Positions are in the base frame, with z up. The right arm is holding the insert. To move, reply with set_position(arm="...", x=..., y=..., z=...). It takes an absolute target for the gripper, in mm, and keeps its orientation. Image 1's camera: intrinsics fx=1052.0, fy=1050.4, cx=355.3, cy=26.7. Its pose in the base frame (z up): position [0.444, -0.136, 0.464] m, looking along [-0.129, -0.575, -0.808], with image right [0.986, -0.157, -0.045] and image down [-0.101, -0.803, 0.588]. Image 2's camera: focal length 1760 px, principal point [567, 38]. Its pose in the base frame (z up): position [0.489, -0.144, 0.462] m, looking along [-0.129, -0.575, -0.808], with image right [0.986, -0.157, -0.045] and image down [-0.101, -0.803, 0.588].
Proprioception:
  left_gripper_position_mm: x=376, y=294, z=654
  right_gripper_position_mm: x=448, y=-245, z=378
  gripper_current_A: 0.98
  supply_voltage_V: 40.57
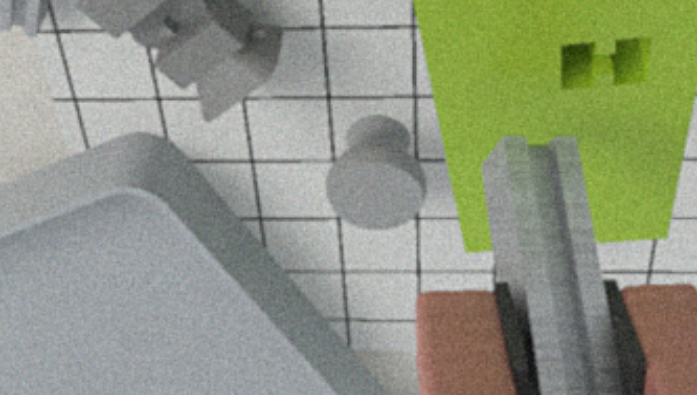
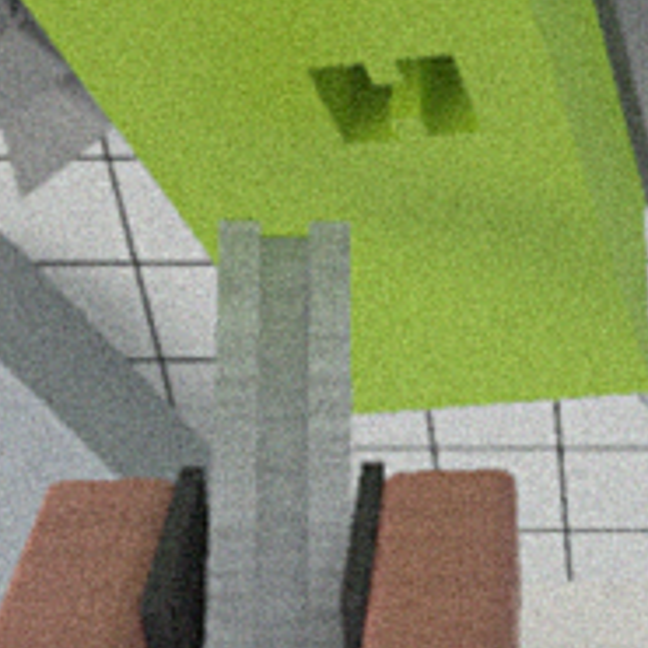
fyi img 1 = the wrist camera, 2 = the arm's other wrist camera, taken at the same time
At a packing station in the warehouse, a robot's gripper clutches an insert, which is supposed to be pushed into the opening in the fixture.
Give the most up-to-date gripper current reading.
0.98 A
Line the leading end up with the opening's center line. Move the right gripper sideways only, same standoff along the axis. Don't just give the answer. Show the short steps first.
Now at x=448, y=-245, z=378
Move by x=11, y=7, z=3
x: 448 + 11 = 459
y: -245 + 7 = -238
z: 378 + 3 = 381
So: set_position(arm="right", x=459, y=-238, z=381)
